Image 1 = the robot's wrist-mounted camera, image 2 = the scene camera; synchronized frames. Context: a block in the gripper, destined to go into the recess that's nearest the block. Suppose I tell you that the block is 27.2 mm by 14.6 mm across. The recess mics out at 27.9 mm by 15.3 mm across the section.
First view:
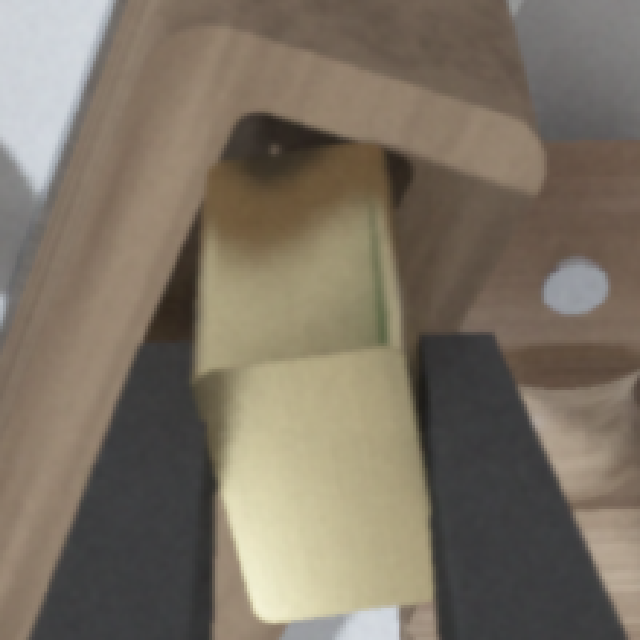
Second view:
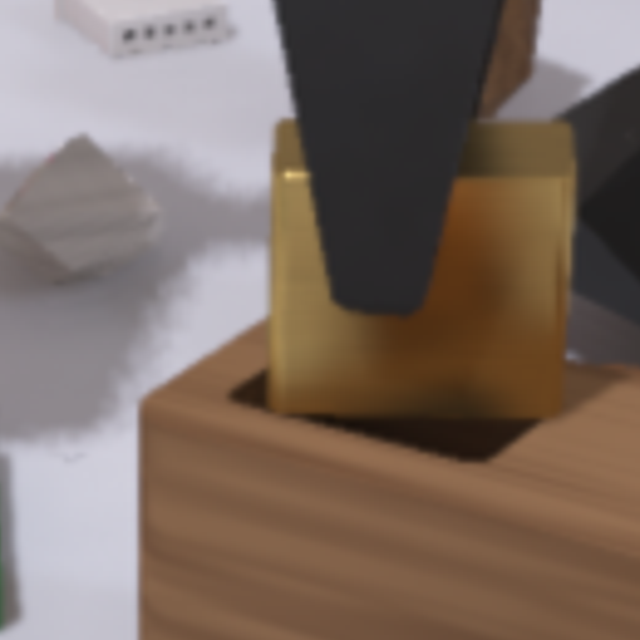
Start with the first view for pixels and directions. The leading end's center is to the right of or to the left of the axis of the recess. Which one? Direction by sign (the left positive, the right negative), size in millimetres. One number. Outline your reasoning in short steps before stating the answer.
Leading end at (318, 280), recess at (273, 262)
Gap along the axis ≈ 0.4 mm
Pushed straight in, it lands at (317, 277)
Its miss has a component of 44.5 px to the right
Scale that way ≈ 11.96 px/mm
Offset = 44.5 / 11.96 = 3.7 mm
=> -3.7
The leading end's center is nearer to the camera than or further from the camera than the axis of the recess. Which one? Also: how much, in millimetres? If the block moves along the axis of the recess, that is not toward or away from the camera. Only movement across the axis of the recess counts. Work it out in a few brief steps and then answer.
The first view: leading end at (318, 280), recess at (273, 262)
The second view: leading end at (414, 384), recess at (388, 403)
Let g be the gap along the axis, d the offset away from the first view's camera, and s the offset to the right in the first view
s ≈ 3.7 mm
In the first view it looks 1.6 mm out along the axis: 0.64 g + 0.77 d - 0.02 s = 1.6
In the second view it looks 1.8 mm out along the axis: 0.91 g - 0.06 d + 0.41 s = 1.8
Solving: g = 0.4 mm, d = 1.8 mm
=> further, 1.8 mm
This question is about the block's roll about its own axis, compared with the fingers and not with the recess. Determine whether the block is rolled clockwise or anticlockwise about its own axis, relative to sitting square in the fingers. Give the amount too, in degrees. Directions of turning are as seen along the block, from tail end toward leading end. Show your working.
Across its leading end, its midline runs from (232, 292) to (404, 269)
Square in the fingers, that would run from (230, 283) to (404, 277)
So it's rolled about 7° anticlockwise
=> anticlockwise, 7°
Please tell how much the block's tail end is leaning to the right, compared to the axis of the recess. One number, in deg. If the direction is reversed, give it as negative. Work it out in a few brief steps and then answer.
Leading end at (318, 280)
20 mm back along its center line: (323, 456)
If it were straight, that would be at (323, 456)
The difference has a component of 0.0 px to the left
At about 13.6 px/mm, that's 0.0 / 13.6 = 0.0 mm
Its tail end leans asin(0.0 / 20) = 0° that way
=> 0
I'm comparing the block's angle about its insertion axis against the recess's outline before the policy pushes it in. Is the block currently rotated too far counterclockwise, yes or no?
Yes.
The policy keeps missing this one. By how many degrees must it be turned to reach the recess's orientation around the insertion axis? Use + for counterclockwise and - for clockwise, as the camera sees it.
-30°
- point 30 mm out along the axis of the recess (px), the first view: (272, 544)
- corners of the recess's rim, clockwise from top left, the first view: (241, 105), (423, 160), (300, 397), (134, 356)
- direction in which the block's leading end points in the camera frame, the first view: [-0.07, -0.59, 0.80]
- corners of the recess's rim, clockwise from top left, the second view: (218, 398), (302, 342), (561, 407), (481, 467)
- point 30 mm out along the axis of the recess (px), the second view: (398, 98)
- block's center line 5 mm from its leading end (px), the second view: (415, 335)
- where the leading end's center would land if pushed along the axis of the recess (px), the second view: (413, 388)
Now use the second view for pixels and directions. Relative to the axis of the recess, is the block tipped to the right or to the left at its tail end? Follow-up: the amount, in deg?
0°
